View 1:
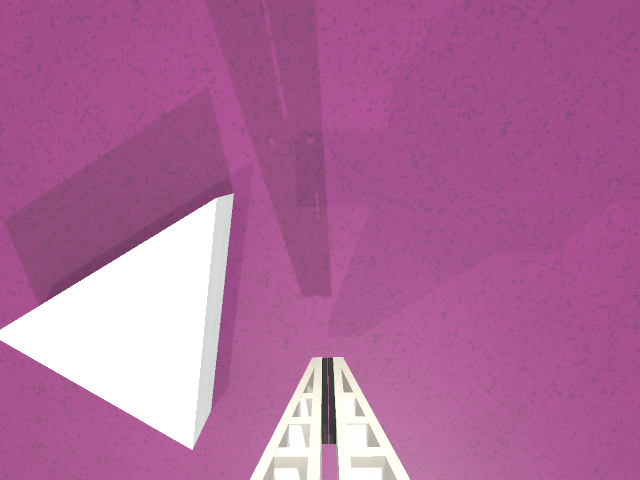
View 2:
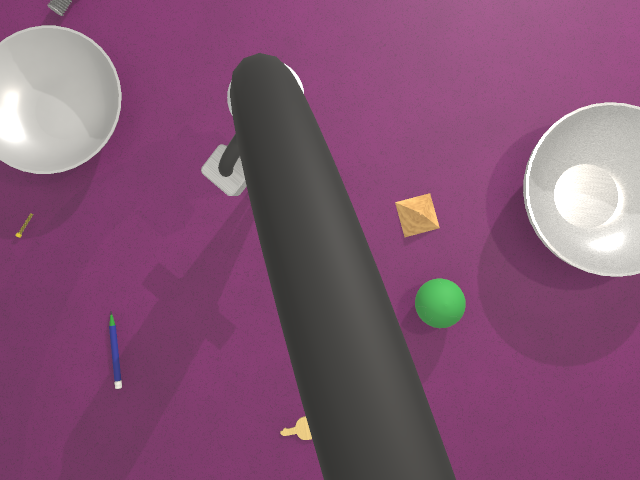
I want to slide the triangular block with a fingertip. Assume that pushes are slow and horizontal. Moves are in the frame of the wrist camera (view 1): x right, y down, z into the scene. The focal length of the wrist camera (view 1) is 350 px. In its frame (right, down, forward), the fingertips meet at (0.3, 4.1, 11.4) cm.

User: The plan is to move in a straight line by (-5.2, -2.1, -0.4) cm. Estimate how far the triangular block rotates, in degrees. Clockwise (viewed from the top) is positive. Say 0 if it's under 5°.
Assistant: -18
